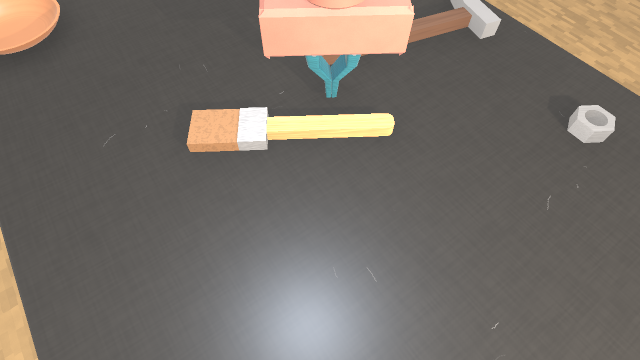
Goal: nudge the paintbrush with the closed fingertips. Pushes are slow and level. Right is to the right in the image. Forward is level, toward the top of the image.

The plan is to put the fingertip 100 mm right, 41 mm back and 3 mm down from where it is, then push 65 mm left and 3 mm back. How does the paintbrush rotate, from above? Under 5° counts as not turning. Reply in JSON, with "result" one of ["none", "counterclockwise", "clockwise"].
{"result": "none"}
